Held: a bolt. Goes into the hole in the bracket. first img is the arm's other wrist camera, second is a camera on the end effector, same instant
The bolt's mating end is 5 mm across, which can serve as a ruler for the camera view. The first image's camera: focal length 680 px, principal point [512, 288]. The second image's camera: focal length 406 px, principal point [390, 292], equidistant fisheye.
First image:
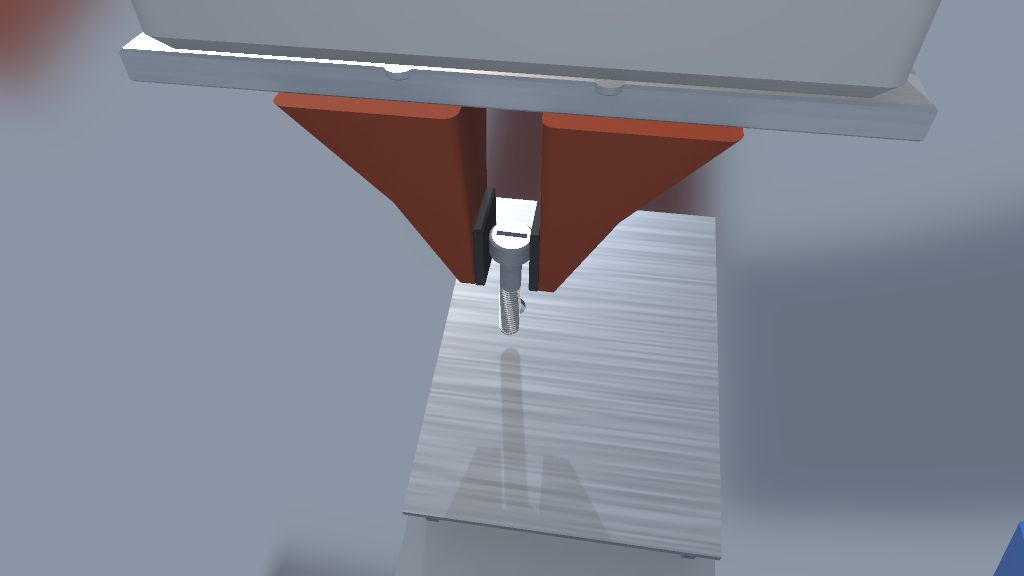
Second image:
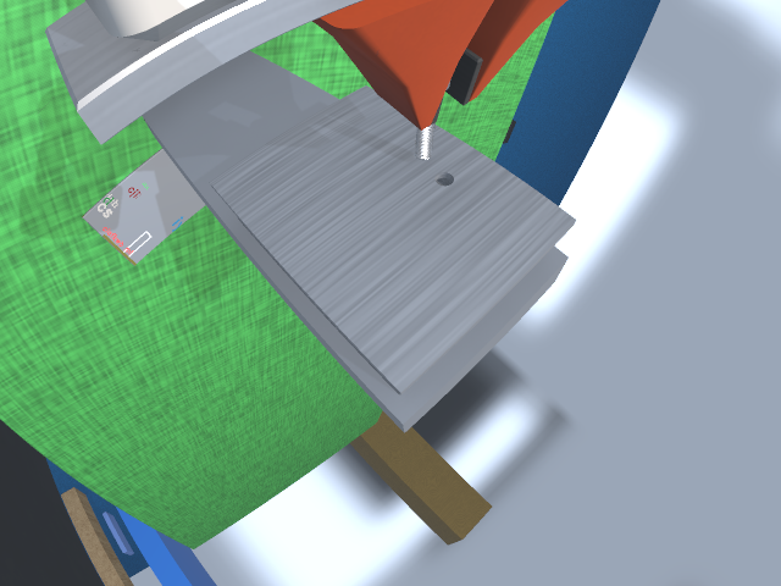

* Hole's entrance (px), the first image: [515, 306]
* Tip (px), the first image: [509, 327]
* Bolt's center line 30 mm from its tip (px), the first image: [511, 242]
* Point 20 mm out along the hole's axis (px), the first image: [512, 260]
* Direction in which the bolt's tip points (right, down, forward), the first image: [-0.02, 0.65, 0.76]
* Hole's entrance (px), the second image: [444, 179]
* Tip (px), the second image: [423, 154]
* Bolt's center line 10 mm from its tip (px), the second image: [425, 130]
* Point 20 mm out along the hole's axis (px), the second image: [447, 125]
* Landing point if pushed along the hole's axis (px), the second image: [423, 164]
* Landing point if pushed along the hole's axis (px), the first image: [509, 335]
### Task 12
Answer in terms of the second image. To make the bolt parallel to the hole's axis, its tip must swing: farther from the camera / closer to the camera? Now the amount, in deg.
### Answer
Closer, 6°
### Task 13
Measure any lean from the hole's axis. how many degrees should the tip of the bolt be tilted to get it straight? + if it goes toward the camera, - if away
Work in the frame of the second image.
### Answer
+6°
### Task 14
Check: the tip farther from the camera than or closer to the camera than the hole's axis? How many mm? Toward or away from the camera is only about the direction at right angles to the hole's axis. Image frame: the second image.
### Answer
Farther, 5.9 mm
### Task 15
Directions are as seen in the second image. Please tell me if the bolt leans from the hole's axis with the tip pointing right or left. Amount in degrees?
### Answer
Left, 4°
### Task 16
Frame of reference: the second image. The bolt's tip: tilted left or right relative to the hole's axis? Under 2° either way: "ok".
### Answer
Left
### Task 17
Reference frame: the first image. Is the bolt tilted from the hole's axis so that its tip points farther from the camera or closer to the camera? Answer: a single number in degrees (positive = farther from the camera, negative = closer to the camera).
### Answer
-7
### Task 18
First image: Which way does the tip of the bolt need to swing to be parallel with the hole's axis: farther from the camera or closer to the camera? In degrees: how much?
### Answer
Farther, 7°
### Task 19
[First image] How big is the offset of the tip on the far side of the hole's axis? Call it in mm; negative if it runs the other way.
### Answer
-8.6
